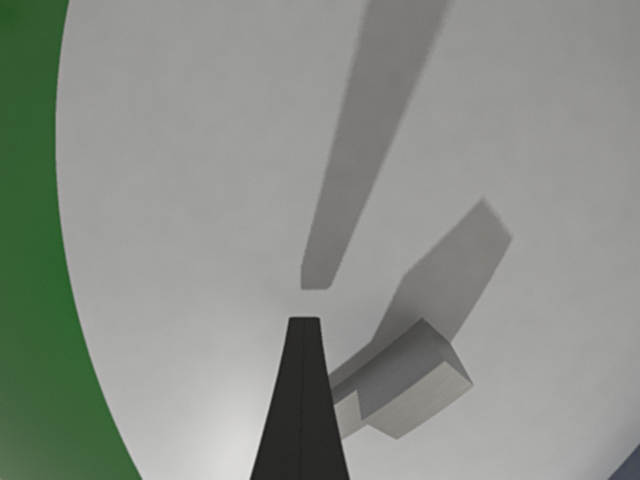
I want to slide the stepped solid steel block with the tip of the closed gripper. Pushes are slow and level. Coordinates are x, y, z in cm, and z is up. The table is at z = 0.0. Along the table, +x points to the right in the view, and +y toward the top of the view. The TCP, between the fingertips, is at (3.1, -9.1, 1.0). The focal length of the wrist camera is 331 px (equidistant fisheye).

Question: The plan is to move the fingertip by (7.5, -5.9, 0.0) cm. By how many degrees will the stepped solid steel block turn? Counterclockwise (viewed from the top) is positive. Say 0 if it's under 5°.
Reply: -45
